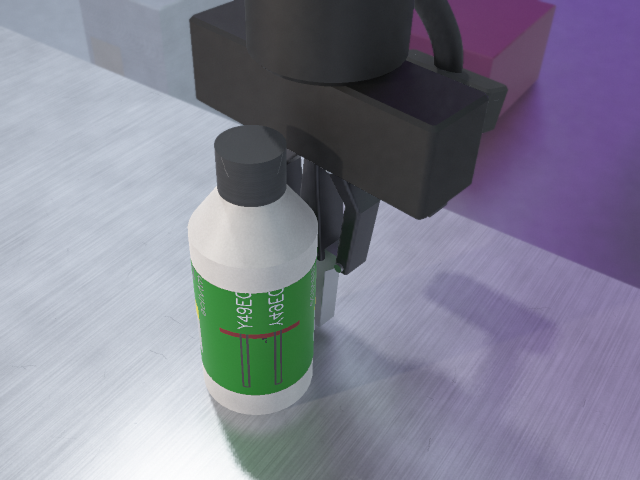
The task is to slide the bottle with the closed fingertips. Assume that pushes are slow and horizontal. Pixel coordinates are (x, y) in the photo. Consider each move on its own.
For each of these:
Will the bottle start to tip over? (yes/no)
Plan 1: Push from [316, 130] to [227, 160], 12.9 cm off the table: yes
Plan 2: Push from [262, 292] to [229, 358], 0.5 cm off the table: no
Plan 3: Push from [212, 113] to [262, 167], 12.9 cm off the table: yes
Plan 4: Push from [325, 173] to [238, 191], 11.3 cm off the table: yes
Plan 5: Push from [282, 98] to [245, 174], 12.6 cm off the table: yes
